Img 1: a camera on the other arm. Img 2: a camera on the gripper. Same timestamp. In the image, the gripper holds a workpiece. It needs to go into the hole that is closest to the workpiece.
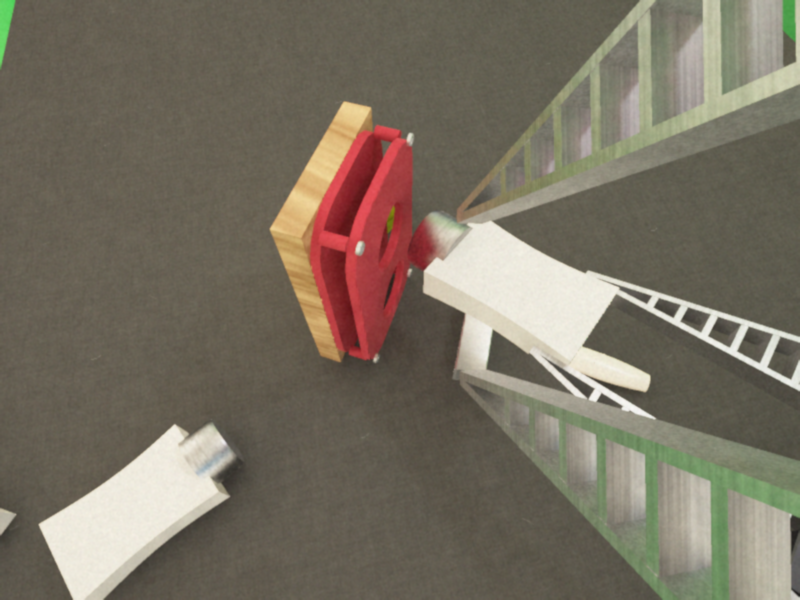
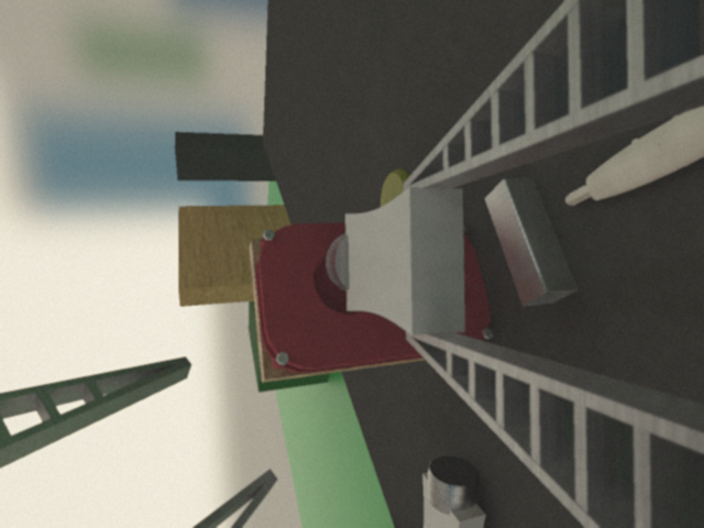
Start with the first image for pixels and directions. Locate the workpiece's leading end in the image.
[425, 236]
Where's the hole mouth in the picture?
[391, 236]
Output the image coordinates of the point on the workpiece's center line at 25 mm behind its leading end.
[475, 266]
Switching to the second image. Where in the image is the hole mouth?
[348, 280]
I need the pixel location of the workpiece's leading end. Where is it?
[355, 262]
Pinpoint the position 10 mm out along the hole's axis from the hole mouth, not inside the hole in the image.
[354, 273]
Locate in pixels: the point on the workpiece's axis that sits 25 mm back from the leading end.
[374, 261]
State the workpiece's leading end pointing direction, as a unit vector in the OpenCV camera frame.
[-0.28, 0.00, 0.96]
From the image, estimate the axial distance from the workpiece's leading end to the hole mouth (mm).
13.5
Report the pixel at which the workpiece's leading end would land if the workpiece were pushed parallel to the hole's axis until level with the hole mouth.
[346, 272]
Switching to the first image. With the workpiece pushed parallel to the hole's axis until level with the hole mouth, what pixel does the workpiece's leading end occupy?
[394, 228]
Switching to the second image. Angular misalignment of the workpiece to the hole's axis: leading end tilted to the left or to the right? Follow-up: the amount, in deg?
0°
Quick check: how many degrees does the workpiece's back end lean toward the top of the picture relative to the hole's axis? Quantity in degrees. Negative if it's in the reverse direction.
-19
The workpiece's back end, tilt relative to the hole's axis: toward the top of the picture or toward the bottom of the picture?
Down
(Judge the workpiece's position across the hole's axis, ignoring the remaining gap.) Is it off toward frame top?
Yes
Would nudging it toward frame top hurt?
Yes
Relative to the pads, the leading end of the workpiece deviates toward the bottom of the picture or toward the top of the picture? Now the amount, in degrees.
0°
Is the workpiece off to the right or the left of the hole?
It's off to the left.
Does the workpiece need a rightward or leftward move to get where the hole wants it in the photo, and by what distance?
Rightward, 0.9 mm
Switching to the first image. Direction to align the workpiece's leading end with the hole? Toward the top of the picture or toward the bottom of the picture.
Down
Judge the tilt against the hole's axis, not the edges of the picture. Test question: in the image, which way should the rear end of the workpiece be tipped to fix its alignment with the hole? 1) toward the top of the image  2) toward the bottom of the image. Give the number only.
1
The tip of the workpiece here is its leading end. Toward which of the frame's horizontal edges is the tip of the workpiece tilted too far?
Toward the top edge
